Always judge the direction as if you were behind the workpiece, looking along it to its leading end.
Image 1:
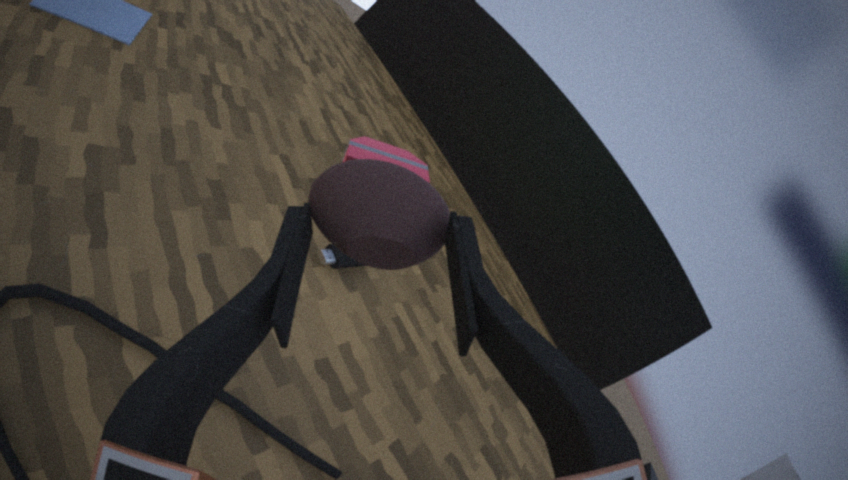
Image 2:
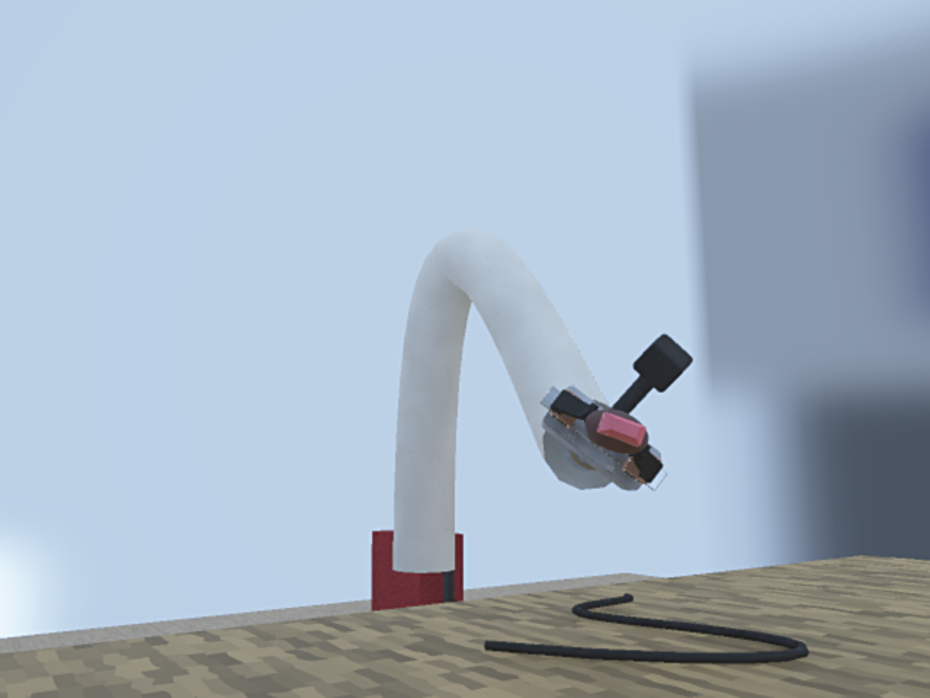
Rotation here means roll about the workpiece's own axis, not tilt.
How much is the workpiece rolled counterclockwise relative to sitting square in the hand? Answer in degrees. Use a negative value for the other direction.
-18
